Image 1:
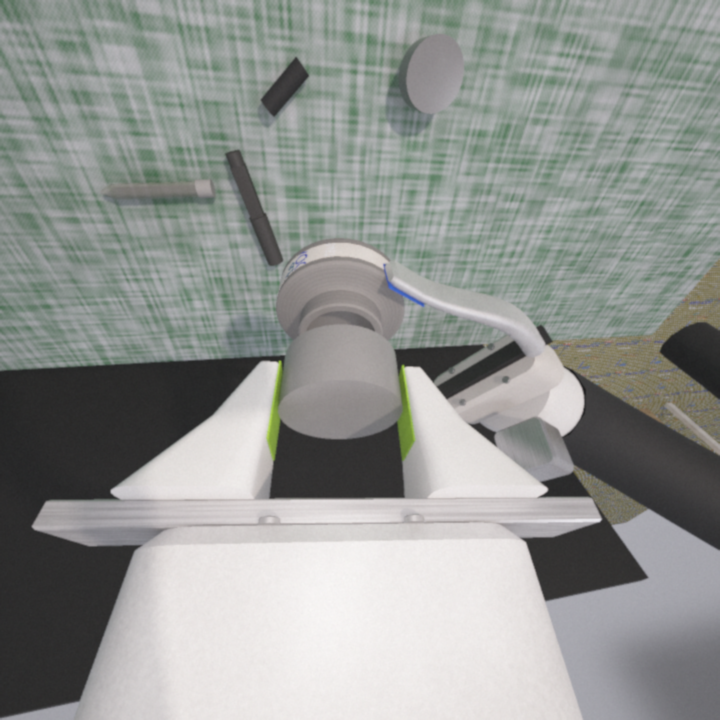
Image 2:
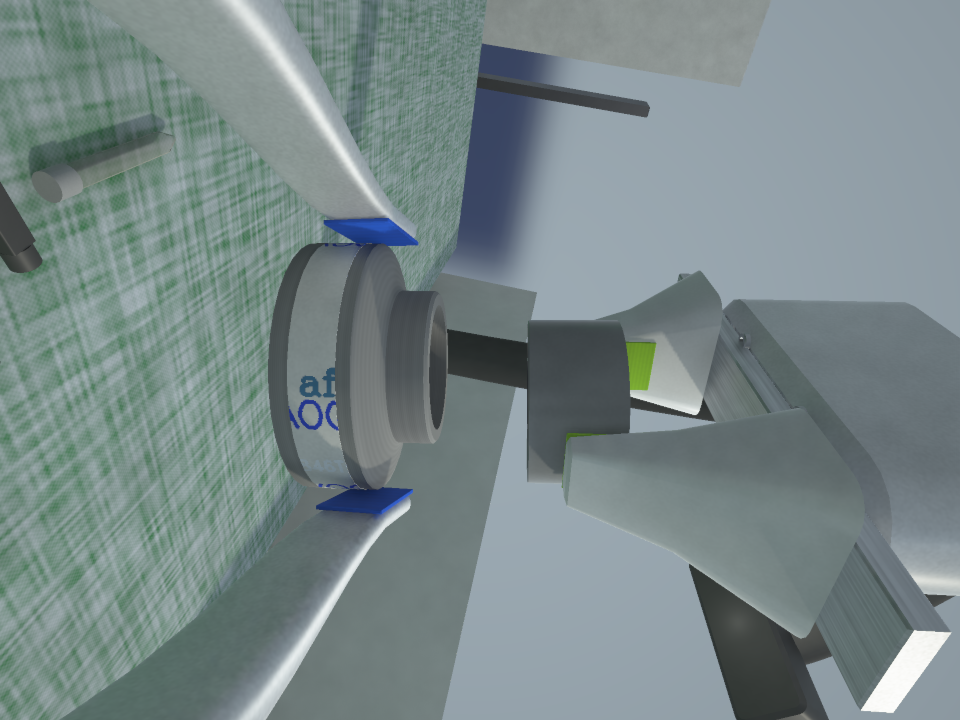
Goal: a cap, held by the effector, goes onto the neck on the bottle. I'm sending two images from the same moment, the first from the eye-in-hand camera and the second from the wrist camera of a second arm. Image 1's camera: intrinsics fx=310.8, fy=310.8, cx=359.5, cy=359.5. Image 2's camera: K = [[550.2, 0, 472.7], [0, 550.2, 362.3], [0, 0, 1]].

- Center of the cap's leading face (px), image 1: (340, 361)
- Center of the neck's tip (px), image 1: (341, 336)
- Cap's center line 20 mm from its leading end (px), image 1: (341, 407)
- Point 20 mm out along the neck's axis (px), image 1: (341, 371)
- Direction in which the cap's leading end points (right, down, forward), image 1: [-0.04, -0.79, 0.61]
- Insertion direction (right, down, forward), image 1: [-0.04, -0.78, 0.62]
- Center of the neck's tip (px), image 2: (438, 367)
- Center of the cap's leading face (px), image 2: (527, 400)
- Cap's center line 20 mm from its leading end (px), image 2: (605, 401)
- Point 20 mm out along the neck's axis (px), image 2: (518, 368)
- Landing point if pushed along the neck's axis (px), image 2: (441, 398)
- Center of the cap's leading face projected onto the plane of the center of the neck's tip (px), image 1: (341, 320)

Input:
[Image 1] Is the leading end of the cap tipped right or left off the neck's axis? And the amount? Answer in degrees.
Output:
Left, 0.3°

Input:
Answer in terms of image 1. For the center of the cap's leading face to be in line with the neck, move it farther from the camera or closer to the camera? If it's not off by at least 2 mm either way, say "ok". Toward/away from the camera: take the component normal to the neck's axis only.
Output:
Farther

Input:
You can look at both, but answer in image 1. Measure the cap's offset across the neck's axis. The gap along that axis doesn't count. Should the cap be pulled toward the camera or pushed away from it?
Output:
pushed

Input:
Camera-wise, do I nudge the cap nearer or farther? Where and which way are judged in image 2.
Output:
nearer

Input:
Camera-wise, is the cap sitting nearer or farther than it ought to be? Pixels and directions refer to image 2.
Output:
farther
